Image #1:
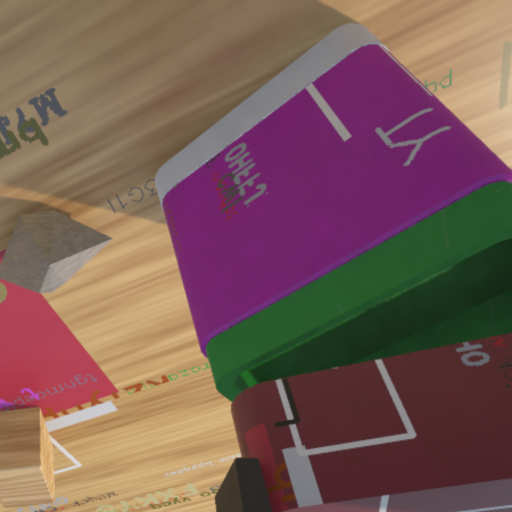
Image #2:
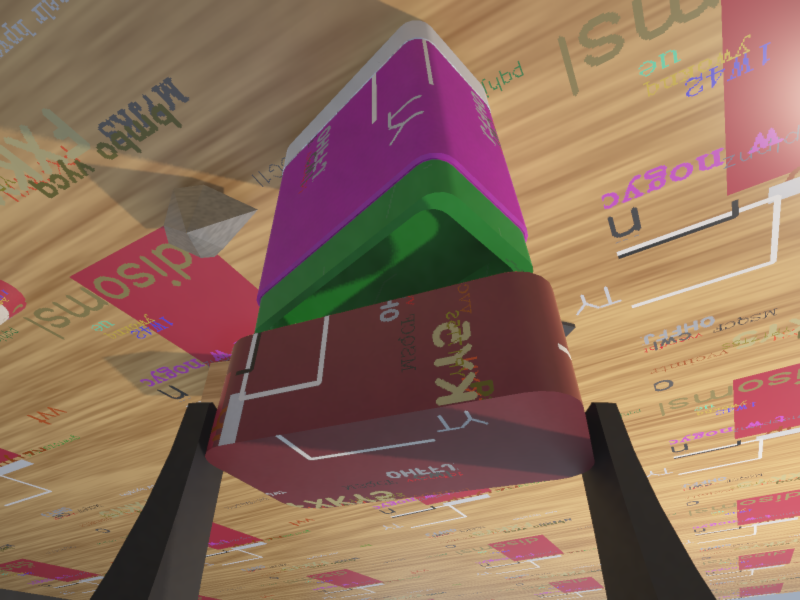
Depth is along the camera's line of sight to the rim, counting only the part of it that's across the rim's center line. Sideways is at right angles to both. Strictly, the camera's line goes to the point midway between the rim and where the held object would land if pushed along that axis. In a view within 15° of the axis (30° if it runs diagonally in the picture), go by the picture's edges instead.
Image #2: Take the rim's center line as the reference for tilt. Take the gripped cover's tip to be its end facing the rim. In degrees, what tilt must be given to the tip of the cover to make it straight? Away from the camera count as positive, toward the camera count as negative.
+2°
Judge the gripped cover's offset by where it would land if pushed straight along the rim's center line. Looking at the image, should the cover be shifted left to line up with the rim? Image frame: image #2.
Yes
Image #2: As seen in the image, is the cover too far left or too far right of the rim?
Too far right
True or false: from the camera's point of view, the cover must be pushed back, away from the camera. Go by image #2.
False
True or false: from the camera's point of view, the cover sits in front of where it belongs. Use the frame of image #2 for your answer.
False
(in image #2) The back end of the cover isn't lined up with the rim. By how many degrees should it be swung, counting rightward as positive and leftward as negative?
+2°
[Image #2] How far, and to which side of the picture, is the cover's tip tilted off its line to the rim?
2° to the right
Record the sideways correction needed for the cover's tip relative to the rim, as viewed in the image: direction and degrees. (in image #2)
Left, 2°
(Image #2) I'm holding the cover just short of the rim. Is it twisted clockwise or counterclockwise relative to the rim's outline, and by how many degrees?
Clockwise, 23 degrees.
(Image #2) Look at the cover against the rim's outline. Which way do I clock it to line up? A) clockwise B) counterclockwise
B
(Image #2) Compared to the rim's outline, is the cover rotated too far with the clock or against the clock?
with
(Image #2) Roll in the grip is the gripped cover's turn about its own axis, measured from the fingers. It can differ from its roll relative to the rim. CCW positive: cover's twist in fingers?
+21°
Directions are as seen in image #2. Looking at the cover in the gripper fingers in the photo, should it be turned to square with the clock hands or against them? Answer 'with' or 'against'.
with
